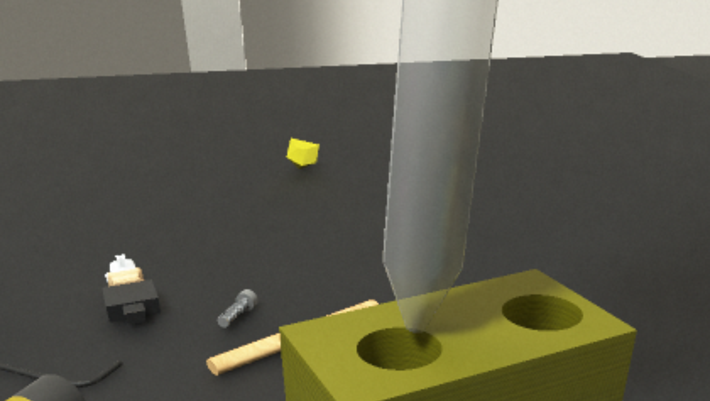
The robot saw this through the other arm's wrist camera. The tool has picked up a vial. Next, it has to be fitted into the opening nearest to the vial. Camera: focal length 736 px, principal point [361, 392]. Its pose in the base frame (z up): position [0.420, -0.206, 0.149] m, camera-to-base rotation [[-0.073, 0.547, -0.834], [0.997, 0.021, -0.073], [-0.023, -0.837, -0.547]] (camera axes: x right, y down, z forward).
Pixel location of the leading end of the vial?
[415, 328]
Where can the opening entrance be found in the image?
[399, 347]
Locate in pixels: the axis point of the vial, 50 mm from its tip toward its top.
[435, 143]
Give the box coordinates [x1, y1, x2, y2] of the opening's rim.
[356, 327, 441, 370]
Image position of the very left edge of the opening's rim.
[356, 347]
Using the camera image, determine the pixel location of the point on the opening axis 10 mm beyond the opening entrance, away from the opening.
[399, 314]
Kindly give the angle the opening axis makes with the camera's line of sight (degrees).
60°
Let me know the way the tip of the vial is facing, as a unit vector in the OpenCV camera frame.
[-0.06, 0.87, 0.49]
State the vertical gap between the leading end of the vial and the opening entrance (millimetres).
1 mm
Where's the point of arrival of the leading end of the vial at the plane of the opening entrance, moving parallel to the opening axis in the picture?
[415, 332]
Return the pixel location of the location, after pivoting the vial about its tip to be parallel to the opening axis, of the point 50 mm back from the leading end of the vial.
[419, 146]
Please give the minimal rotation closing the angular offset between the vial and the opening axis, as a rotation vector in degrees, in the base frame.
[4, 4, 0]
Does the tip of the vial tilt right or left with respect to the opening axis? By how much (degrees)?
Left, 4°
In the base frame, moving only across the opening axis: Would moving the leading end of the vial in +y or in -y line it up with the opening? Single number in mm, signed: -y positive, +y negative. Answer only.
4
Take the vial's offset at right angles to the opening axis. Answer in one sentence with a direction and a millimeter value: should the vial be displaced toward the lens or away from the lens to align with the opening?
It should be displaced 9 mm toward the lens.
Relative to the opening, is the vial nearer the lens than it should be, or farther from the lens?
Farther
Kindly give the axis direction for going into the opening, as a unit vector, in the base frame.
[0.00, 0.00, -1.00]
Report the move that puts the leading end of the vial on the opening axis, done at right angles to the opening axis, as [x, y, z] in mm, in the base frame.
[8.6, -4.4, 0.0]
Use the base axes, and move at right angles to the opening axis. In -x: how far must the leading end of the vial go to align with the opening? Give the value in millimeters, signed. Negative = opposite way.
-9
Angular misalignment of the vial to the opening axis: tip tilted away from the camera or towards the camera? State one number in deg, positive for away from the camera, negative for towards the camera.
-4
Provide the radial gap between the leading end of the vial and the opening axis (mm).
10 mm
